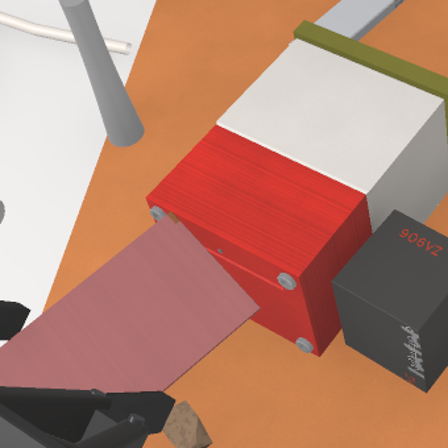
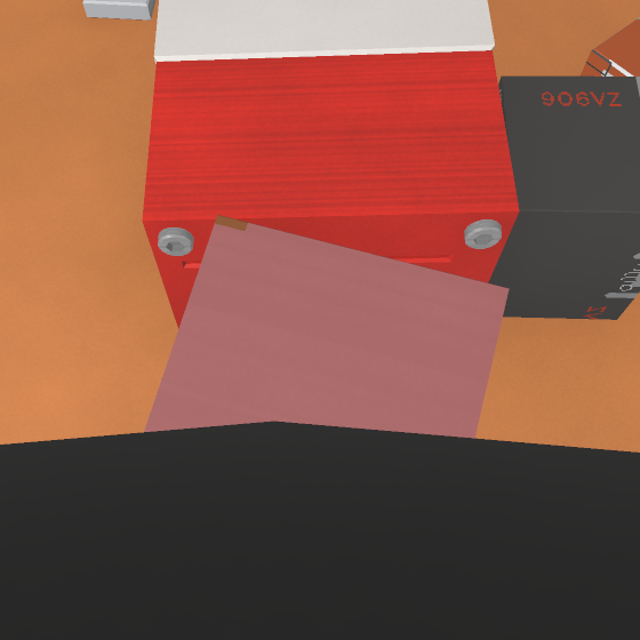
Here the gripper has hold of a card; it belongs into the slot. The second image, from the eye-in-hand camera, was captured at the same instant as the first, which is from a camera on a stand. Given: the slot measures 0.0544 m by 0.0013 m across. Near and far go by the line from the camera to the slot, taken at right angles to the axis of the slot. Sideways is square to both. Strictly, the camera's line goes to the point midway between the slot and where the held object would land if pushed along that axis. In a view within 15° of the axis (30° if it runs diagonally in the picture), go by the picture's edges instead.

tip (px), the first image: (214, 258)
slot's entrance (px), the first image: (222, 257)
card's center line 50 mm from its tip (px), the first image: (98, 354)
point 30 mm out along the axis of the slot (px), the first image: (169, 318)
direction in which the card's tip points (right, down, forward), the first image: [0.74, -0.62, 0.28]
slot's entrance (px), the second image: (316, 261)
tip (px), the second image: (360, 251)
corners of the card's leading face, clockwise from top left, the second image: (224, 215), (501, 285), (500, 288), (225, 218)
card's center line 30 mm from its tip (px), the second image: (316, 406)
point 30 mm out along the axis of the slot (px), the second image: (320, 394)
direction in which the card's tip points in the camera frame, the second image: [0.28, -0.94, 0.22]
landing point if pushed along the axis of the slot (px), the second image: (358, 211)
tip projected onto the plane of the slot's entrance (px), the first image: (230, 240)

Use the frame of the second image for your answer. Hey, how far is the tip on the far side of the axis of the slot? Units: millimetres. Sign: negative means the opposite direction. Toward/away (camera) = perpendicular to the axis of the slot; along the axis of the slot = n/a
-15

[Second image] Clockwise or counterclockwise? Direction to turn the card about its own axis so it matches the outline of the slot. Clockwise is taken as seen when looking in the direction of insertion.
counterclockwise

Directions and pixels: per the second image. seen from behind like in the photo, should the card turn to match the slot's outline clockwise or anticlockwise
anticlockwise

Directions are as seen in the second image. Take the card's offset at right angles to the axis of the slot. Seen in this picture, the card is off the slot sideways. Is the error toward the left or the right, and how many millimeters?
Toward the right, 9 mm

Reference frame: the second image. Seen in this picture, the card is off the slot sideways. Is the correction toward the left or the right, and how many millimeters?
Toward the left, 9 mm

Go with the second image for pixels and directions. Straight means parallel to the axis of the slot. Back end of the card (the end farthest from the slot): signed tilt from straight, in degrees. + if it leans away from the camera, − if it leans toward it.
8°

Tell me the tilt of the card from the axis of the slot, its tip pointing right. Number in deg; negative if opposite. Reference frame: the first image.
9

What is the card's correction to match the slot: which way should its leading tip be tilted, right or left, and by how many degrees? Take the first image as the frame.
Left, 9 degrees
